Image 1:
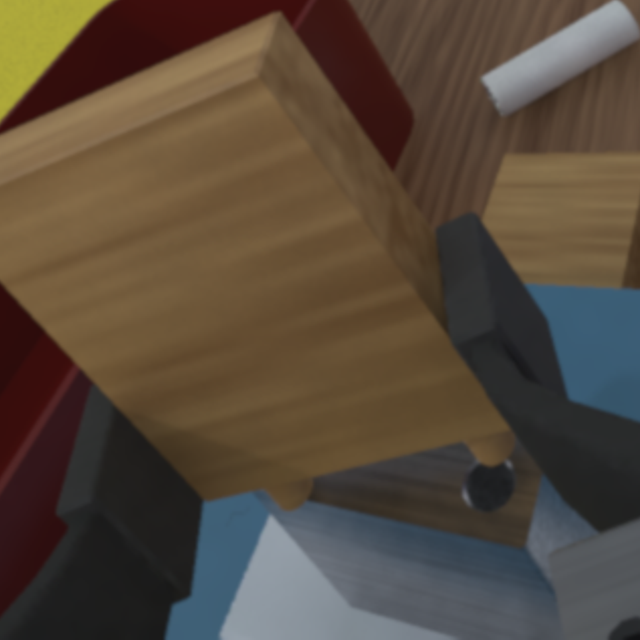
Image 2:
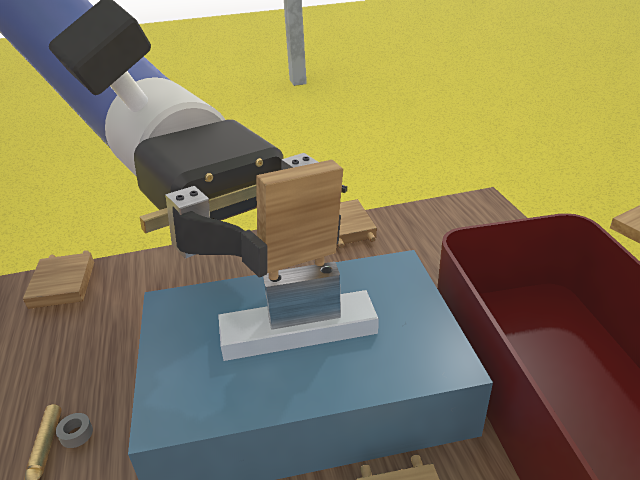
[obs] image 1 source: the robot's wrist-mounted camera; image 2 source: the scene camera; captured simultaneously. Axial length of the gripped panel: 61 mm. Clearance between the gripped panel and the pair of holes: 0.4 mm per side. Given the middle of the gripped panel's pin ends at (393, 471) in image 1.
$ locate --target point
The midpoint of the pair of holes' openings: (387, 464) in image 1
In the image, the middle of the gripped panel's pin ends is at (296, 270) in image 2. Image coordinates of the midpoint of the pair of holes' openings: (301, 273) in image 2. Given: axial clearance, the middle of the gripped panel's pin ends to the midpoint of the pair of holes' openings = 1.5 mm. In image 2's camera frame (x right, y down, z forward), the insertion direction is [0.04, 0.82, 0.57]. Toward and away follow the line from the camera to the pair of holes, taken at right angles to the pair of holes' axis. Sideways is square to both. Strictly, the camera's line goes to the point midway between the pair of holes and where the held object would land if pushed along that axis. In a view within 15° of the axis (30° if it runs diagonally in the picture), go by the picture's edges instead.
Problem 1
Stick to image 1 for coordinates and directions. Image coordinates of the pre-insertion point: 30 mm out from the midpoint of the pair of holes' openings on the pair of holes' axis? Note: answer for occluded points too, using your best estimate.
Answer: (276, 315)
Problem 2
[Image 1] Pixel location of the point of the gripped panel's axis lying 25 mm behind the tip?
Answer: (286, 340)
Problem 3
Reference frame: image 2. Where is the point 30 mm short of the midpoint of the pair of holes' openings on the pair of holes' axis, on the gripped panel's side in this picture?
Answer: (297, 228)
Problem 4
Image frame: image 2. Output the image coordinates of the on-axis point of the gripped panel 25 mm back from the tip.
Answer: (298, 233)
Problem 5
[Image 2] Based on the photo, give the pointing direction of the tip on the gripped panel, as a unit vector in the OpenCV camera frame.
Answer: [-0.06, 0.81, 0.58]
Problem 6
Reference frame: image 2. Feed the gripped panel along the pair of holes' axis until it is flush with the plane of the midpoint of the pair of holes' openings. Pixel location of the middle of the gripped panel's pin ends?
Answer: (297, 272)
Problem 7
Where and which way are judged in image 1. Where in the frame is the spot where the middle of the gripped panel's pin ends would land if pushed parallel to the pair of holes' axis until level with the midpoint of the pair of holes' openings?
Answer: (398, 478)
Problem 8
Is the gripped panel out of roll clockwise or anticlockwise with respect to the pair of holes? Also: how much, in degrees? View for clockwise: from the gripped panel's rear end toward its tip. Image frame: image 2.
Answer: 18° anticlockwise
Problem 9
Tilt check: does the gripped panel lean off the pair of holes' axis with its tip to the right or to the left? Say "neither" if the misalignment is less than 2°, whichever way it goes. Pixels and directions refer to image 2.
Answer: Left
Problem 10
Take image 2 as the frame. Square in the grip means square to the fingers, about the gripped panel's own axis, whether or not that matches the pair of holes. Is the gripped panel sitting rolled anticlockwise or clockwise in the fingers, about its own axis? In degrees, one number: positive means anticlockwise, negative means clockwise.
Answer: -9
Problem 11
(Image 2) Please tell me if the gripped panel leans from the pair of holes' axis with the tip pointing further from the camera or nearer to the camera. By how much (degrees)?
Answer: 1° further
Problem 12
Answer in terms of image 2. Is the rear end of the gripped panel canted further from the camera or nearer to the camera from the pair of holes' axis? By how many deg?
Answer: 1° nearer
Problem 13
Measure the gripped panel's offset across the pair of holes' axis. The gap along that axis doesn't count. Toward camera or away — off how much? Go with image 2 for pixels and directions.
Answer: 1 mm away from the camera.
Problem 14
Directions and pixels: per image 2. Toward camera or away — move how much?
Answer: 1 mm toward the camera.
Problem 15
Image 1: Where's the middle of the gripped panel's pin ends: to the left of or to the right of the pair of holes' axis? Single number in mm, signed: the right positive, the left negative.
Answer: 0
